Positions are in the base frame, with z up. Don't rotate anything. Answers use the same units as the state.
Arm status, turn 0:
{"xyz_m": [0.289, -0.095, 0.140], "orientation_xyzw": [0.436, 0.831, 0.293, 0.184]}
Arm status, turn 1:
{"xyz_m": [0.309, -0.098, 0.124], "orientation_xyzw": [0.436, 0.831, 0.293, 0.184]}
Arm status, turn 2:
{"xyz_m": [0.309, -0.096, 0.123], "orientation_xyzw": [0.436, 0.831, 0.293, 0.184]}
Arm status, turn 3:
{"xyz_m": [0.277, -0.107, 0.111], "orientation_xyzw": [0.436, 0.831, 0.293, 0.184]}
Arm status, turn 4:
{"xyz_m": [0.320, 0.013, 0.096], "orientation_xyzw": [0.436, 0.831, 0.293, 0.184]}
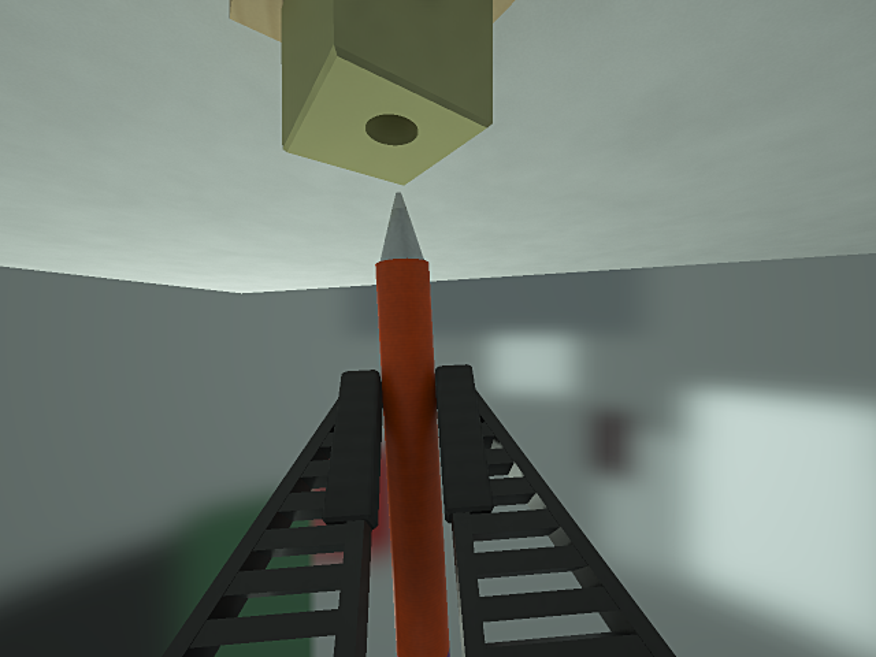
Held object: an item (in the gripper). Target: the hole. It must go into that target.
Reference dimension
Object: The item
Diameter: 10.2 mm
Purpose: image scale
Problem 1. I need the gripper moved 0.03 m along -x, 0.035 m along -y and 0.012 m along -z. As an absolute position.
[0.290, -0.022, 0.084]
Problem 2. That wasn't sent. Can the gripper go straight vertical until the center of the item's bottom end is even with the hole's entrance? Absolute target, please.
[0.320, 0.013, 0.080]
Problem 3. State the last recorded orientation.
[0.436, 0.831, 0.293, 0.184]
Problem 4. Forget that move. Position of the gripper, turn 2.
[0.309, -0.096, 0.123]
